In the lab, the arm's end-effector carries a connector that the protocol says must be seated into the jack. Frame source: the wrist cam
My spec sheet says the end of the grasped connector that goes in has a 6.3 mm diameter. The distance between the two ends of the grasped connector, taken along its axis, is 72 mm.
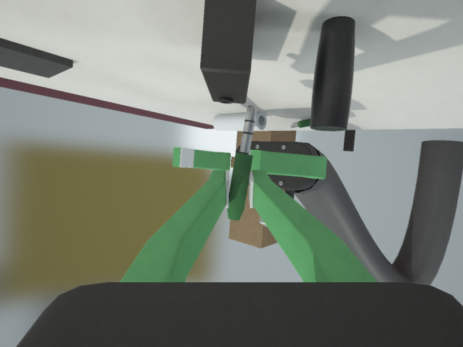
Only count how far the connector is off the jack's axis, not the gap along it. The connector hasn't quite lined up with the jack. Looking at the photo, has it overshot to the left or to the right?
It has overshot to the right.
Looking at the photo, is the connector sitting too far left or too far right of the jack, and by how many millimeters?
Too far right, 17 mm
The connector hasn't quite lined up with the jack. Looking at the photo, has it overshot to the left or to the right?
It has overshot to the right.
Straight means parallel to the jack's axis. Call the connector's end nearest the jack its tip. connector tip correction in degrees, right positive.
-5
